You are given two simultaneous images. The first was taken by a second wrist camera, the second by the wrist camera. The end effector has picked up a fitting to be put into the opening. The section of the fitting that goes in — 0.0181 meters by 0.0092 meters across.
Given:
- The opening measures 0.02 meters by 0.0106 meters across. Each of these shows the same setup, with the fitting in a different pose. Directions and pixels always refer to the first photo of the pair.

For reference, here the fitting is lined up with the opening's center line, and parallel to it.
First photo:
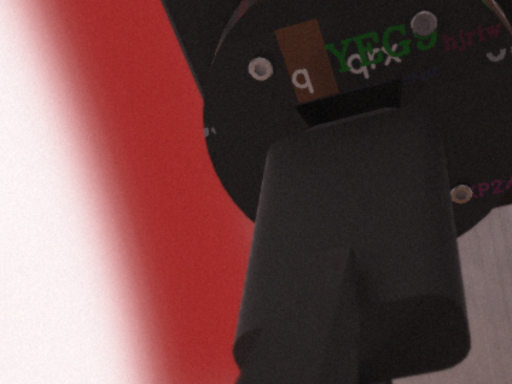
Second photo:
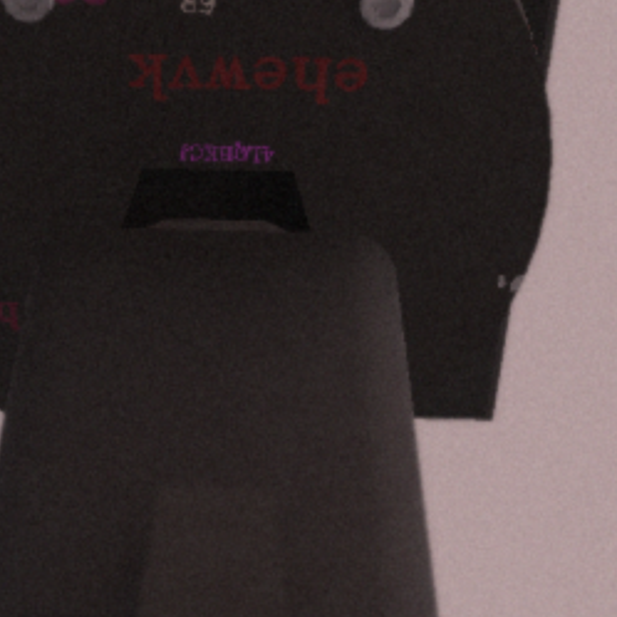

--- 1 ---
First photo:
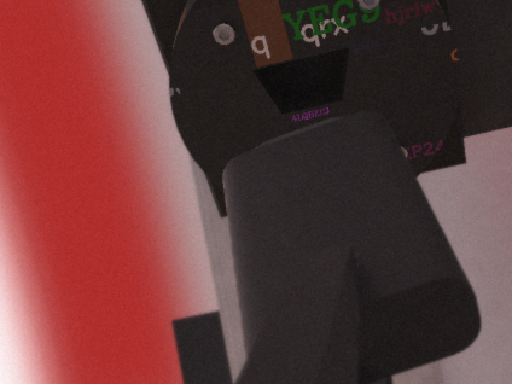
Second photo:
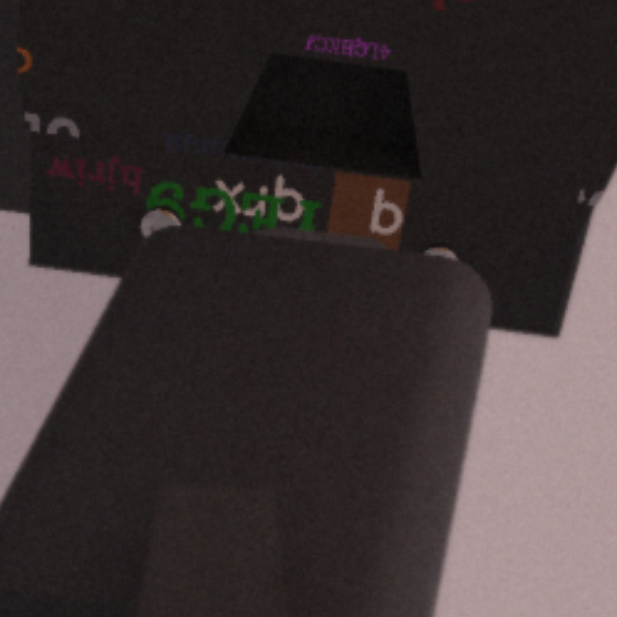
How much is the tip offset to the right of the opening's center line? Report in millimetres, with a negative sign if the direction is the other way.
-1.5
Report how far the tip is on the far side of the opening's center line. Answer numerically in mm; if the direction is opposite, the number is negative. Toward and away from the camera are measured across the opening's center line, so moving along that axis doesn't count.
-1.0
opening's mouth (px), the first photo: (306, 83)
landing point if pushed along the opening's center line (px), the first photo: (298, 79)
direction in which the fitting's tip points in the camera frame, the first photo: [-0.16, -0.63, 0.76]
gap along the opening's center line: 28.1 mm
